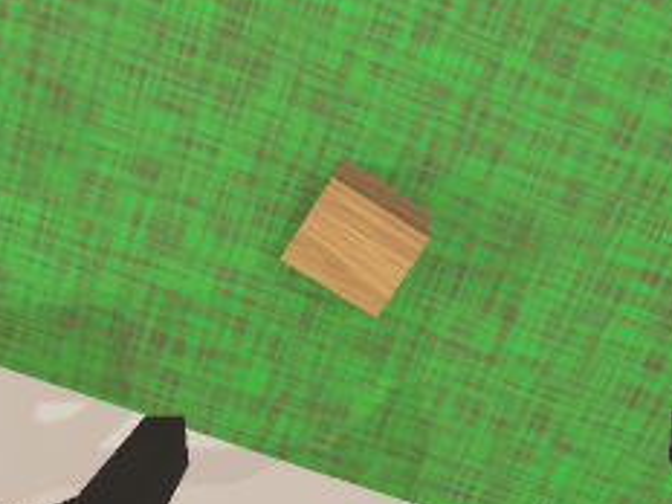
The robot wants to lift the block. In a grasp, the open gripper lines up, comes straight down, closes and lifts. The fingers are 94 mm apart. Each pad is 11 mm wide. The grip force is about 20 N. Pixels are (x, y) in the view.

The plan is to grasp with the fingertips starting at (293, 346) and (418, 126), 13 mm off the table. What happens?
It's held firmly, and lifts cleanly.
